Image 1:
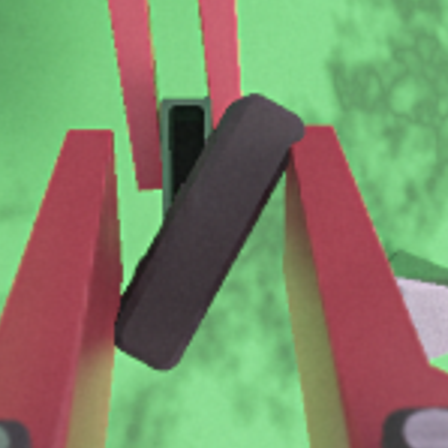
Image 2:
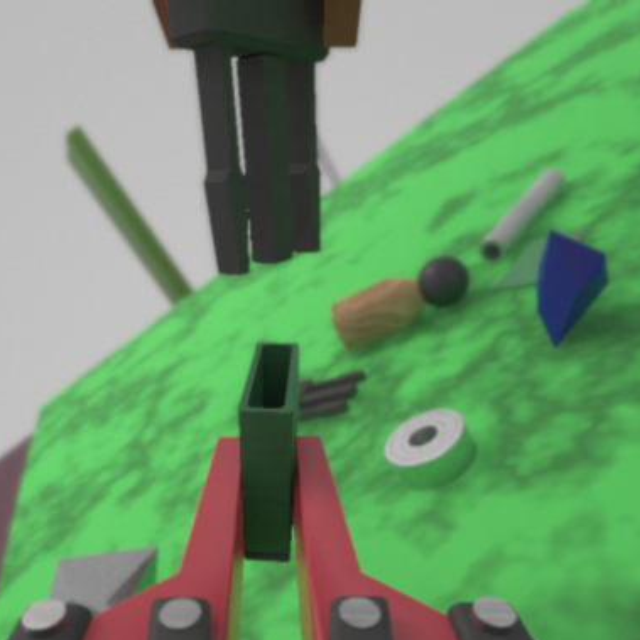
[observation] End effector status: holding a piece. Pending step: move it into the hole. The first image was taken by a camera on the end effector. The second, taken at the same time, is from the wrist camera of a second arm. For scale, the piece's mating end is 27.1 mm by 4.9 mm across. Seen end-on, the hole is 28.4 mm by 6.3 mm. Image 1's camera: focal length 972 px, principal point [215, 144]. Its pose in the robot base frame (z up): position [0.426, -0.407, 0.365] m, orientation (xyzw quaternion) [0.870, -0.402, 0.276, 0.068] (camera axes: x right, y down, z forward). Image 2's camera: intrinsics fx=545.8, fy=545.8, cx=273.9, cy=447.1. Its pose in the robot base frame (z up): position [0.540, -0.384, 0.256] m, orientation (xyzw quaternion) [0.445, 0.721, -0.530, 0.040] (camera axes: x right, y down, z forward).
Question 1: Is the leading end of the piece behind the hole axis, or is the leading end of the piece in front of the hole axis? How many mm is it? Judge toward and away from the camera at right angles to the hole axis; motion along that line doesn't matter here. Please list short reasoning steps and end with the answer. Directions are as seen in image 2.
Tip at [273, 261], hole at [272, 372]
Gap along the axis ≈ 19.1 mm
Pushed straight in, it lands at [273, 364]
Its miss has a component of 7.9 px away from the viewer
Scale that way ≈ 2.14 px/mm
Offset = 7.9 / 2.14 = 3.7 mm
So: Behind, 3.7 mm
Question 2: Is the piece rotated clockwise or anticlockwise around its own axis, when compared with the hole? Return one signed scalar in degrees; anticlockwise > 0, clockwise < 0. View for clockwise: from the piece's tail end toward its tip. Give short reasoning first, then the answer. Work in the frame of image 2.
Across its tip, its midline runs from [261, 261] to [284, 262]
Matched to the hole, that would run from [258, 262] to [287, 260]
So it's rolled about 30° clockwise
So: -30
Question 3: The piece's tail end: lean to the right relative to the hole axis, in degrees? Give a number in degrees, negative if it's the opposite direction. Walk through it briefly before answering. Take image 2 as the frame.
Tip at [273, 261]
30 mm back along its center line: [259, 49]
If it were straight, that would be at [271, 46]
The difference has a component of 12.8 px to the left
At about 6.88 px/mm, that's 12.8 / 6.88 = 1.9 mm
Its tail end leans asin(1.9 / 30) = 4° that way, so its tip points to the right
So: -4
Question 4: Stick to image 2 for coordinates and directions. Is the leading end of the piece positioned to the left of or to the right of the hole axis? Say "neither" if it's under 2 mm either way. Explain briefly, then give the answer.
Tip at [273, 261], hole at [272, 372]
Gap along the axis ≈ 19.1 mm
Pushed straight in, it lands at [273, 364]
Its miss has a component of 1.5 px to the right
Scale that way ≈ 5.32 px/mm
Offset = 1.5 / 5.32 = 0.3 mm
So: neither
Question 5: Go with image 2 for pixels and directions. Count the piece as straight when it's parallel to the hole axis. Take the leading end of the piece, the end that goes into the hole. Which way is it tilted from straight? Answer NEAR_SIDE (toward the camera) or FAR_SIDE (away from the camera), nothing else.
NEAR_SIDE
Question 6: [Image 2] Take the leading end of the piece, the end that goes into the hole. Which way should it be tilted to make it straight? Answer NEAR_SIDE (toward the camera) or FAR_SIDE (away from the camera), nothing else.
FAR_SIDE
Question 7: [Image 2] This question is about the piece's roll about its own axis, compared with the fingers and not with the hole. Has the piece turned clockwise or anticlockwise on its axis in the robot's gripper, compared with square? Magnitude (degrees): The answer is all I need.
Clockwise, 31°
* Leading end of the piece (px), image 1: [186, 207]
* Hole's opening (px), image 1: [188, 187]
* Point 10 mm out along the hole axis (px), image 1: [187, 185]
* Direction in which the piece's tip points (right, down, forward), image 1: [-0.08, 0.01, 1.00]
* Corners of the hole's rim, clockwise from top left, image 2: [262, 344], [292, 345], [284, 408], [246, 407]
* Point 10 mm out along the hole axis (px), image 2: [271, 320]
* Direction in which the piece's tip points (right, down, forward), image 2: [0.07, 0.89, 0.46]
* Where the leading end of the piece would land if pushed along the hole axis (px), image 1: [188, 208]
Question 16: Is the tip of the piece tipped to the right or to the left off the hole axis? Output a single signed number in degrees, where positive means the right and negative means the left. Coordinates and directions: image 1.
-4
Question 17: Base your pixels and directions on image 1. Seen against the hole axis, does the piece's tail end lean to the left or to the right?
Right
